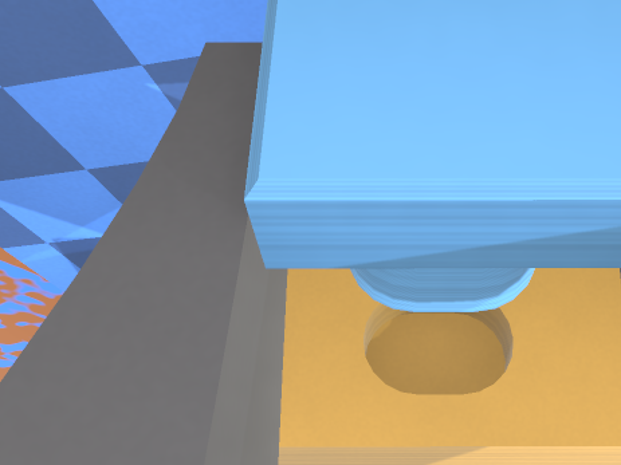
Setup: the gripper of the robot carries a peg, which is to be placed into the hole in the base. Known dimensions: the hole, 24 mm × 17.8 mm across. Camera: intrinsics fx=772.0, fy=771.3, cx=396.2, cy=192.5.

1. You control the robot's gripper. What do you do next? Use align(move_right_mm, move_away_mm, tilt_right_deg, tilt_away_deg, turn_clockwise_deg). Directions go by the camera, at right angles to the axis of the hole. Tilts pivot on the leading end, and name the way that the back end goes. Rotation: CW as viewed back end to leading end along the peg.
align(1.1, 3.3, 0, 0, 0)

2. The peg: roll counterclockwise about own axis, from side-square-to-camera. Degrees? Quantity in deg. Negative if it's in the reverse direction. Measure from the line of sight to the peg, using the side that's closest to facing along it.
7.8
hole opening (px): [438, 339]
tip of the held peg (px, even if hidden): [441, 251]
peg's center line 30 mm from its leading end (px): [460, 86]
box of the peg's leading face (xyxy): [354, 198, 529, 308]
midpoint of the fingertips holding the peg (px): [454, 93]
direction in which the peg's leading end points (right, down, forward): [0.00, 0.53, 0.85]
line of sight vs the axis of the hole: 21.2°
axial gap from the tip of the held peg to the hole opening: 37 mm
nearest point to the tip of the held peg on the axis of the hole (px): [453, 227]
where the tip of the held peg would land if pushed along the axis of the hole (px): [428, 358]
